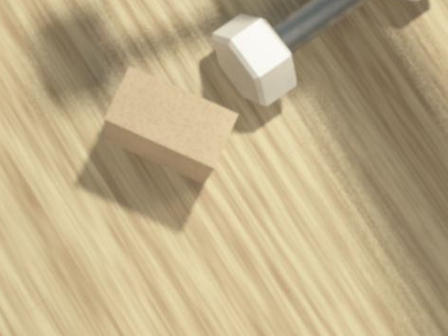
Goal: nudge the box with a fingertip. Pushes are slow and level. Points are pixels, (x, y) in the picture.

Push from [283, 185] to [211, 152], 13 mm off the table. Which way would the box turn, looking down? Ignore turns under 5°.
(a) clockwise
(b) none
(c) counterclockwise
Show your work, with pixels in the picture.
In the picture, it goes mostly left.
The center of mass is at [168, 127]. Projected to the push's height, it's at [166, 133].
The push's line passes through the center of mass.
Pushing left, through the center of mass, slides it with almost no turn.
Answer: b
